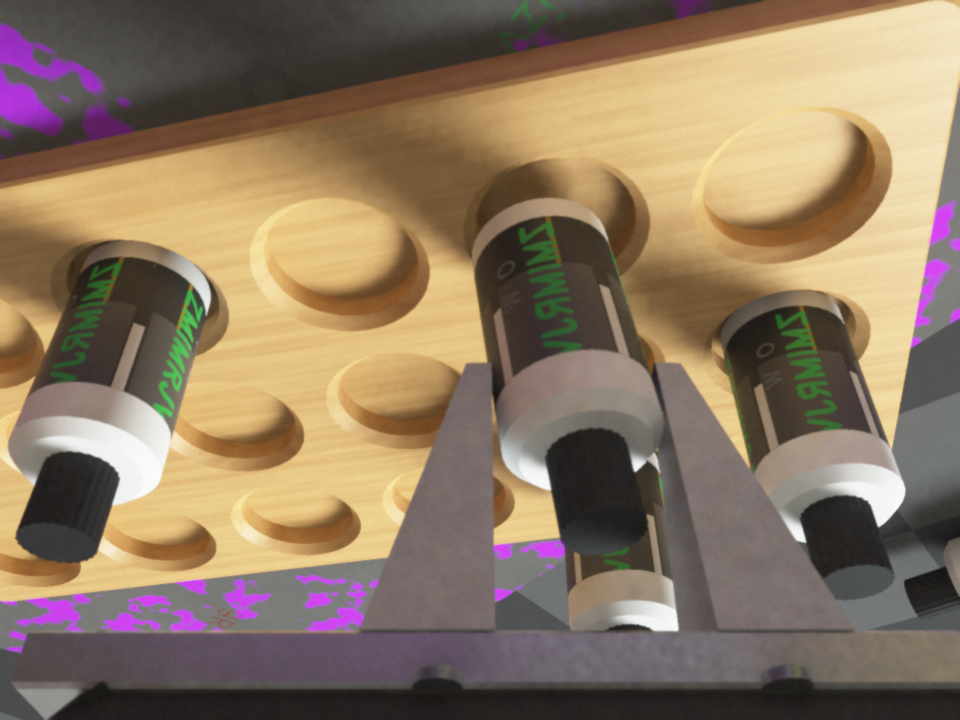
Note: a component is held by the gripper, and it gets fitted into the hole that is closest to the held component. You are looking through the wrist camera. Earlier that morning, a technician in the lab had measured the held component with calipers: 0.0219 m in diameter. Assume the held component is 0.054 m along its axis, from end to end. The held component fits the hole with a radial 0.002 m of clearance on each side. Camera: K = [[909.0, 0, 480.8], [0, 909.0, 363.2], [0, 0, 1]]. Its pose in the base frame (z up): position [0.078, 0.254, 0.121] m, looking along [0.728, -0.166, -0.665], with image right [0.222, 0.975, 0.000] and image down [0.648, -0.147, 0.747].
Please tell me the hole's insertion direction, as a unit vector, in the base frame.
[0.00, 0.00, -1.00]

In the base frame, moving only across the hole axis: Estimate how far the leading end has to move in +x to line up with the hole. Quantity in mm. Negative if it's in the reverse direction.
-1

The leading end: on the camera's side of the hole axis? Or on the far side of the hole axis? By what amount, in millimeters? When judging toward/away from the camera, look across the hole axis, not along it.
Far side, 1 mm

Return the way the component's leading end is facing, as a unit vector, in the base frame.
[-0.02, -0.11, -0.99]

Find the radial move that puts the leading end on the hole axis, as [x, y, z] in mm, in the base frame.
[-1.0, 3.3, 0.0]

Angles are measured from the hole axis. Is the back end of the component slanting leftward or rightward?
It slants rightward.

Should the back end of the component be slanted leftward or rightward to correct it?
It should be slanted leftward.
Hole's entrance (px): x=556, y=232
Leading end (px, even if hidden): x=537, y=244
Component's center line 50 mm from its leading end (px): x=598, y=505
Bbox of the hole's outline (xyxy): [476, 166, 637, 290]
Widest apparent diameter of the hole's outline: 162 px
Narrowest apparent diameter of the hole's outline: 124 px
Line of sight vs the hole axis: 40°
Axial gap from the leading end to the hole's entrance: 1 mm
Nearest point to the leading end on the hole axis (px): x=556, y=236
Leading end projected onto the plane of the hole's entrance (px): x=537, y=240
